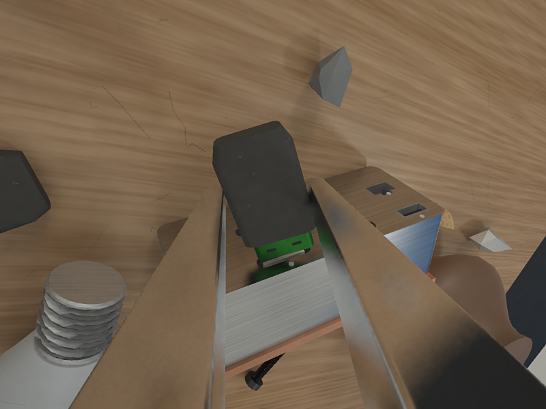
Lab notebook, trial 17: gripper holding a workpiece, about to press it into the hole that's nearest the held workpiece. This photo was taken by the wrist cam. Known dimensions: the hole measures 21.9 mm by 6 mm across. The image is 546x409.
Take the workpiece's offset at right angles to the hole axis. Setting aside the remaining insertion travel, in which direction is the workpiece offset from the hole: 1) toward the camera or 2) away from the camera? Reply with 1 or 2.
1

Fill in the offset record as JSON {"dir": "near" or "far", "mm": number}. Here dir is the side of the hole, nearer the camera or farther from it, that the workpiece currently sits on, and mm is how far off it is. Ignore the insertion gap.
{"dir": "near", "mm": 1.6}

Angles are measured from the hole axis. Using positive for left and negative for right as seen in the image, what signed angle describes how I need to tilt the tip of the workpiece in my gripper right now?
14°

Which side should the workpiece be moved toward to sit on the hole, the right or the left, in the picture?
left

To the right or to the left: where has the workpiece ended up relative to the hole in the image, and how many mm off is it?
To the right, 0.8 mm

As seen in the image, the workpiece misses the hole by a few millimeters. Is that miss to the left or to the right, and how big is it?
To the right, 0.8 mm

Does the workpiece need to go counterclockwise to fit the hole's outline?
Yes
